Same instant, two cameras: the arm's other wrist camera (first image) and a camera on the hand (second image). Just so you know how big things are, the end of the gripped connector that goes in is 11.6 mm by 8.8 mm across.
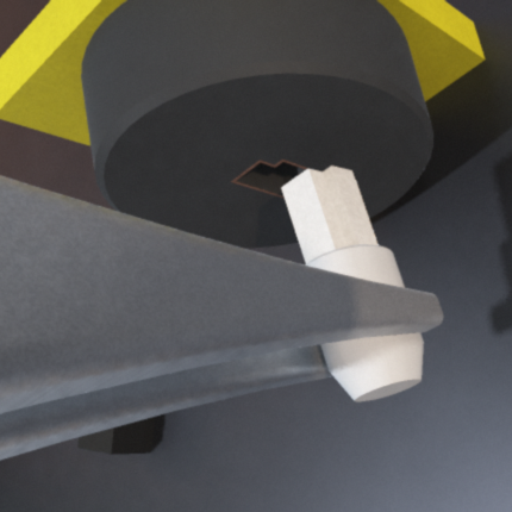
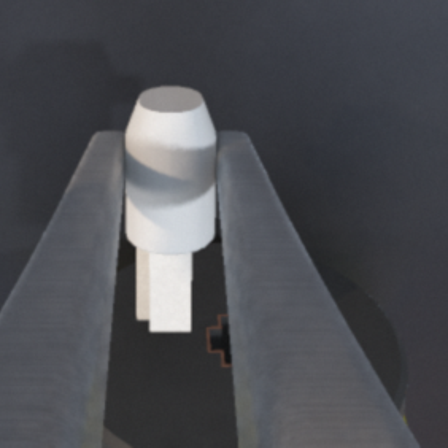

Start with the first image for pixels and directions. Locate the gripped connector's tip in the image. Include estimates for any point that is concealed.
[319, 182]

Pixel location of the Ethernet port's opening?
[274, 180]

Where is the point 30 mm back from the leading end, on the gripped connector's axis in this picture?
[373, 345]

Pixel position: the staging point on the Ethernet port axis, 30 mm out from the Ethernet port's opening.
[306, 329]

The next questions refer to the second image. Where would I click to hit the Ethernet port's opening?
[242, 339]

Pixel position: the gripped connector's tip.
[170, 312]

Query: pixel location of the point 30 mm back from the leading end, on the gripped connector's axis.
[170, 146]

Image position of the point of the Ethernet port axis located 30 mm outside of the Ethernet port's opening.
[248, 191]

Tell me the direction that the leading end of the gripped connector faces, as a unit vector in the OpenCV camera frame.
[0.00, 0.97, 0.25]

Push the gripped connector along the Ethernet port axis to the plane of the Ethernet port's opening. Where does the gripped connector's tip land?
[170, 350]

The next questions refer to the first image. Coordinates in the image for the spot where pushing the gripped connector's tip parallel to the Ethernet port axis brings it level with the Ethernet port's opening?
[309, 142]

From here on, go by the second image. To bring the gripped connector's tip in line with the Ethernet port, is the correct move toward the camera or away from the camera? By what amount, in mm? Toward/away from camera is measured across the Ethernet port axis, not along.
away, 3 mm

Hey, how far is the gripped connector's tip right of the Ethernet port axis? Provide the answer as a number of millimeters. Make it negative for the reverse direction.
-12

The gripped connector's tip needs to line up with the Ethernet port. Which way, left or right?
right

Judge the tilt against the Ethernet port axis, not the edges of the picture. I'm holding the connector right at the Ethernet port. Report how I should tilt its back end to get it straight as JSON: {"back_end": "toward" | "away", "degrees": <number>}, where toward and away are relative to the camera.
{"back_end": "toward", "degrees": 7}

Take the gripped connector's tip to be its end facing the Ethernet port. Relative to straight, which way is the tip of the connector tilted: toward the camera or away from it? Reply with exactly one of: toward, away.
toward

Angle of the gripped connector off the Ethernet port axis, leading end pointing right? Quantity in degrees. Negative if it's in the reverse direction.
0
